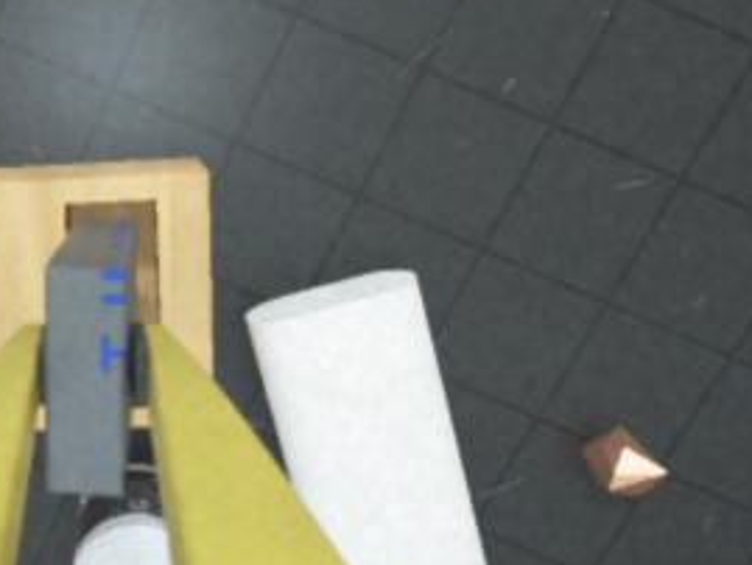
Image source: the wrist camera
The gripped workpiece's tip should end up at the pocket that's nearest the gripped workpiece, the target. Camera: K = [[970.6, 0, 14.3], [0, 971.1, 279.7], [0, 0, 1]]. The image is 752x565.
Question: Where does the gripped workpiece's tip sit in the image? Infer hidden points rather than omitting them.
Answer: (107, 305)
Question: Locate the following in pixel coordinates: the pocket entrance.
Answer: (114, 302)
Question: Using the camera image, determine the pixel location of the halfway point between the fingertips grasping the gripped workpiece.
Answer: (93, 350)
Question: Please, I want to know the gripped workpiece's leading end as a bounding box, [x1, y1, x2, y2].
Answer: [80, 221, 135, 386]
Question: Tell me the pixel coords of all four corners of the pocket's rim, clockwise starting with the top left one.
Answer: (63, 203), (156, 198), (163, 398), (74, 400)
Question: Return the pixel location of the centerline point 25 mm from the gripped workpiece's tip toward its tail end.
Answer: (99, 333)
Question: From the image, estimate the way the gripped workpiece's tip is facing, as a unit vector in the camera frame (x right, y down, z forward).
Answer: [0.16, -0.19, 0.97]
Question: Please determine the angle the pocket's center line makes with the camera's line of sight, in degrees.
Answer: 14
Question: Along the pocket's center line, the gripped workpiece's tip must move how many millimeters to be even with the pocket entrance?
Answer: Unclear when looking along the axis: probably 0 to 20 mm. A look from the side would help.
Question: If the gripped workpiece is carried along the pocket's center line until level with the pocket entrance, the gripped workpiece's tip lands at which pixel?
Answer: (107, 302)
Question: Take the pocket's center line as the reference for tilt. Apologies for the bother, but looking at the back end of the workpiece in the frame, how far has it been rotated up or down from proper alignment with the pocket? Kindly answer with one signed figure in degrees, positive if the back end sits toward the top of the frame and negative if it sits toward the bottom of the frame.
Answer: +2°
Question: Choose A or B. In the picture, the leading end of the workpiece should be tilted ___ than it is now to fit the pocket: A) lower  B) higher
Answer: B
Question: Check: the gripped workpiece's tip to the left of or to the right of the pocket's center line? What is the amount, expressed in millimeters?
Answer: 1.5 mm left
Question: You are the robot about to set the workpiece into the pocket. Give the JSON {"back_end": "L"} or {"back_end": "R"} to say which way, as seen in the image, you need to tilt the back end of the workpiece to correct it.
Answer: {"back_end": "R"}
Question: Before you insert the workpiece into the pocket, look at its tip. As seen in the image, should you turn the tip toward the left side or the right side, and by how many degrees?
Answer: The left side, 3 degrees
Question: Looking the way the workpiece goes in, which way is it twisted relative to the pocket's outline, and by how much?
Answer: Clockwise, 3°
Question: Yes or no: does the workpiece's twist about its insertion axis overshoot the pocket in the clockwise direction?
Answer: Yes
